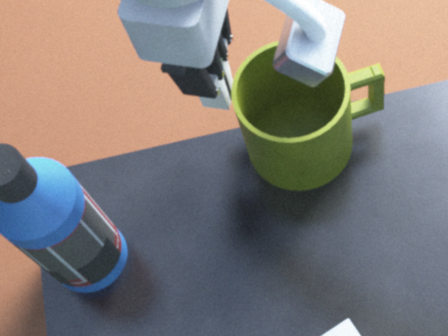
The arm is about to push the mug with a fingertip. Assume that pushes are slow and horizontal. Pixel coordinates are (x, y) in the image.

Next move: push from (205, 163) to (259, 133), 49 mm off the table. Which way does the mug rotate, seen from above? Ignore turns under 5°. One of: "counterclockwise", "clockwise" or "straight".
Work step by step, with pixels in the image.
In the image, it goes mostly right.
The center of mass is at (303, 119). Projected to the push's height, it's at (302, 110).
The push's line passes through the center of mass.
Pushing right, through the center of mass, slides it with almost no turn.
Answer: straight
